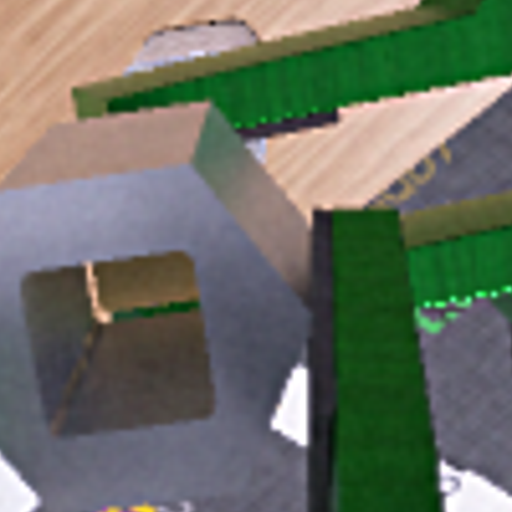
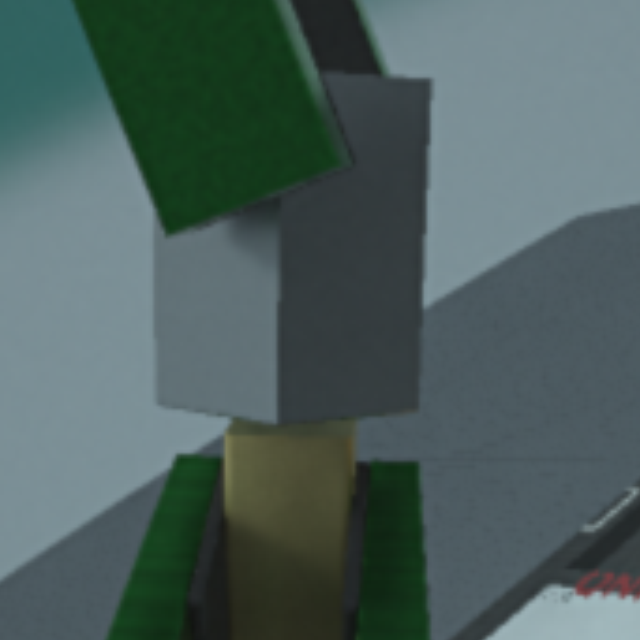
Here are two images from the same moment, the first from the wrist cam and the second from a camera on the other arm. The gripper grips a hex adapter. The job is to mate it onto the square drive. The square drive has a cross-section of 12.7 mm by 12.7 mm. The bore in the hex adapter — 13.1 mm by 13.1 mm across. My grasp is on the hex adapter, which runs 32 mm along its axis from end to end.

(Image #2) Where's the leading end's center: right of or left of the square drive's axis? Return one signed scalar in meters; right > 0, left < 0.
-0.0001
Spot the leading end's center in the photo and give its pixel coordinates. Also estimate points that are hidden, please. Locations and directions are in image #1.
(153, 247)
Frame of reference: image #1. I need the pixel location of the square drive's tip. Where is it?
(154, 239)
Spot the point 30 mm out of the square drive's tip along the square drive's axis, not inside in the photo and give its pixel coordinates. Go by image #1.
(127, 327)
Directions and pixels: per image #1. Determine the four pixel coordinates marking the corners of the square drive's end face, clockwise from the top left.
(77, 183), (210, 164), (231, 294), (100, 313)
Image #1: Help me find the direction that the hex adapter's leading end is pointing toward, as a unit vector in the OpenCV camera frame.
[-0.02, -0.26, 0.97]
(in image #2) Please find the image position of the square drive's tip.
(293, 420)
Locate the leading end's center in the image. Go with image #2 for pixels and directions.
(293, 393)
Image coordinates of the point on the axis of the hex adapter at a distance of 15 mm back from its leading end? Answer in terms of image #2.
(296, 247)
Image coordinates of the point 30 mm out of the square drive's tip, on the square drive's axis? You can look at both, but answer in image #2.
(299, 127)
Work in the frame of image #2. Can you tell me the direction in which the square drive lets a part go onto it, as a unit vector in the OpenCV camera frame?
[-0.04, 0.95, 0.32]
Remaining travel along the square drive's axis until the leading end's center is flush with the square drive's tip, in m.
0.0029 m
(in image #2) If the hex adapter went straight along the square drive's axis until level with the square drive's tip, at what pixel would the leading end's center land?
(293, 421)
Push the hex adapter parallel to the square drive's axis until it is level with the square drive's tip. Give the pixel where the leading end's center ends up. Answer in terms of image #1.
(155, 240)
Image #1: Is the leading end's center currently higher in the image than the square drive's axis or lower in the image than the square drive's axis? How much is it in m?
0.0000 m
